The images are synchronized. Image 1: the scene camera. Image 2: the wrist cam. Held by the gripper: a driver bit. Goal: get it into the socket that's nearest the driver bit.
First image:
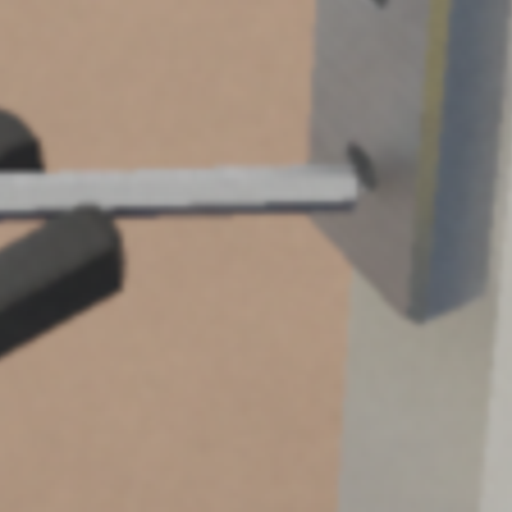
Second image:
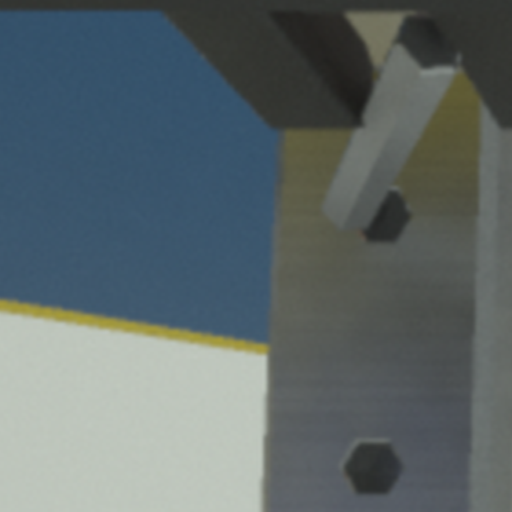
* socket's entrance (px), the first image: (360, 167)
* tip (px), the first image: (356, 188)
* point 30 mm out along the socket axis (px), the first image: (112, 273)
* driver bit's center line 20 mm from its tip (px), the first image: (161, 193)
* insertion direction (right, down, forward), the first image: [0.86, -0.37, 0.34]
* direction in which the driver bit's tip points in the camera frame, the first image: [1.00, -0.03, -0.01]
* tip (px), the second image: (348, 208)
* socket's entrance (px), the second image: (381, 214)
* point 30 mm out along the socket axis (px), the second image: (225, 102)
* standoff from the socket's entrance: 2.0 mm
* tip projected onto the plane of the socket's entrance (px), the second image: (356, 214)
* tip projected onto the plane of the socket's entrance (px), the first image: (373, 180)
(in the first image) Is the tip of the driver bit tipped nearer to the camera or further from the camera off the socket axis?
nearer
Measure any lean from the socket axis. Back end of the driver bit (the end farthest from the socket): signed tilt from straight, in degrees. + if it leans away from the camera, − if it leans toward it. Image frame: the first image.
21°
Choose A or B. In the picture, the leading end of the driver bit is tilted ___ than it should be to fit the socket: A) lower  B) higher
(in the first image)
A
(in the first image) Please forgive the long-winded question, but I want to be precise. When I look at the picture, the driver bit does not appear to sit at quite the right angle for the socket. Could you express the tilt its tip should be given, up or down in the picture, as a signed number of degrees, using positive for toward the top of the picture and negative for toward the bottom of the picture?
+21°
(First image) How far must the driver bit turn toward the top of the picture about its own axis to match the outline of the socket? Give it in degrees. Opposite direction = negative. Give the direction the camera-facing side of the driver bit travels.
-15
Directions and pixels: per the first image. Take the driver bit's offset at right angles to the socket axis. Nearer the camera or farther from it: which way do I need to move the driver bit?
Farther from it.
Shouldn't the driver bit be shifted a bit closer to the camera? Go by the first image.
No
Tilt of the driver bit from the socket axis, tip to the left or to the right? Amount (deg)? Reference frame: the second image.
30 deg left
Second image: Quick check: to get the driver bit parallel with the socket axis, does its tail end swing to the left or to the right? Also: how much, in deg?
30 deg left
